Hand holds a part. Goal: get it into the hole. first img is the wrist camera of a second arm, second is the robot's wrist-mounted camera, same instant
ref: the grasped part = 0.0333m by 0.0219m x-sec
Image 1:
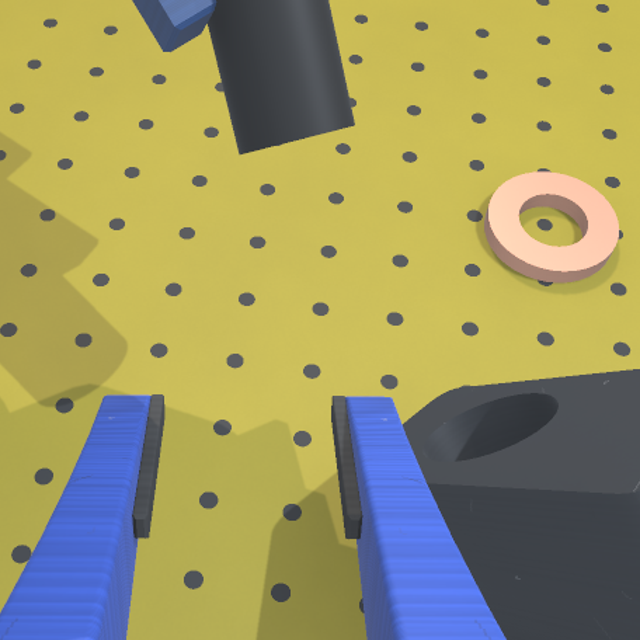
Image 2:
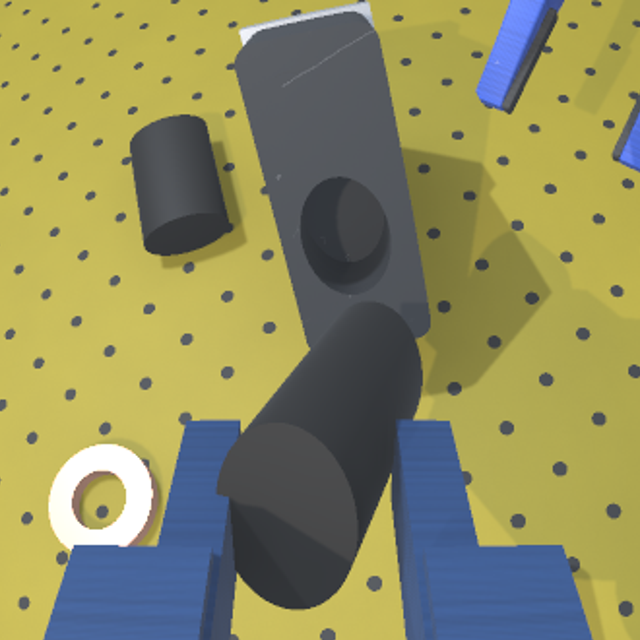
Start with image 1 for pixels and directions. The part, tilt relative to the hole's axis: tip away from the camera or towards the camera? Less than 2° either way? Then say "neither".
neither
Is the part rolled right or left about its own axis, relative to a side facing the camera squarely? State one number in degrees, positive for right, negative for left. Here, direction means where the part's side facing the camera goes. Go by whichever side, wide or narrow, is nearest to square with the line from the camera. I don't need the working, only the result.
18
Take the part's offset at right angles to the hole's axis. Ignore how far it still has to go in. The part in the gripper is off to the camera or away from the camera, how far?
Away from the camera, 3 mm.
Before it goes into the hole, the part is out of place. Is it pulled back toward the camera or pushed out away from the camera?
Pushed out
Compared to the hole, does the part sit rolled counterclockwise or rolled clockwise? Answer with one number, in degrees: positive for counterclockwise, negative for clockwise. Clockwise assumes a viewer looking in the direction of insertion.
-12
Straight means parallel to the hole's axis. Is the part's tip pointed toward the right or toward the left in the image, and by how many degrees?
Toward the left, 18°
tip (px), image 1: (295, 140)
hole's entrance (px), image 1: (486, 426)
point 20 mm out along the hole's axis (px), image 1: (439, 345)
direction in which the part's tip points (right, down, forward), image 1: [0.24, 0.94, 0.25]
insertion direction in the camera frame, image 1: [0.53, 0.83, 0.18]
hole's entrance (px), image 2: (345, 237)
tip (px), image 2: (369, 378)
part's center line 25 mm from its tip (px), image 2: (337, 434)
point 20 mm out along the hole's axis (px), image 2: (348, 264)
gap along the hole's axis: 69 mm
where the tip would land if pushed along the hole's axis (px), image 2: (355, 251)
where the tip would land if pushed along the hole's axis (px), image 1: (467, 432)
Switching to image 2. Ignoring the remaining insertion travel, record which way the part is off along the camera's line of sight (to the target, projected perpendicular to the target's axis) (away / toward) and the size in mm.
Away, 5 mm
